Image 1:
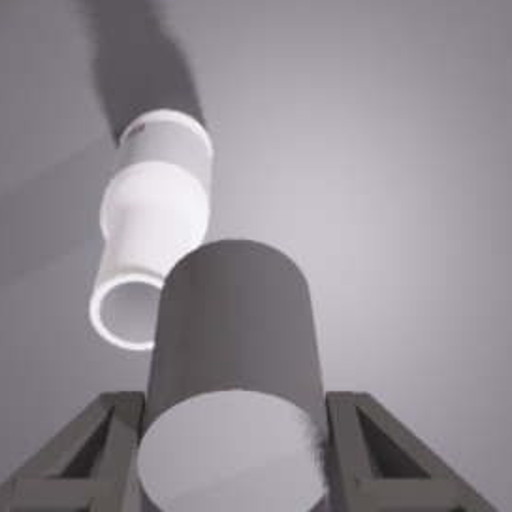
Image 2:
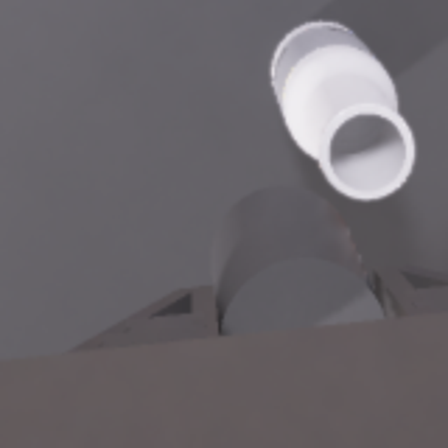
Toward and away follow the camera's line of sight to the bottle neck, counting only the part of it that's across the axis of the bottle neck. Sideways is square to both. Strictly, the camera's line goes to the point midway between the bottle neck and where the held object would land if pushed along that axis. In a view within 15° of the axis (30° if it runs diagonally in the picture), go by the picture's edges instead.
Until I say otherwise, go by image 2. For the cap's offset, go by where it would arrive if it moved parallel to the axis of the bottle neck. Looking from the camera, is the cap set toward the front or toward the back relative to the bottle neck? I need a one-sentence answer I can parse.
It is set toward the back.
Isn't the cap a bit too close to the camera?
No
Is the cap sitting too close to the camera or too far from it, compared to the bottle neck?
Too far
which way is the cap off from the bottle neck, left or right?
left
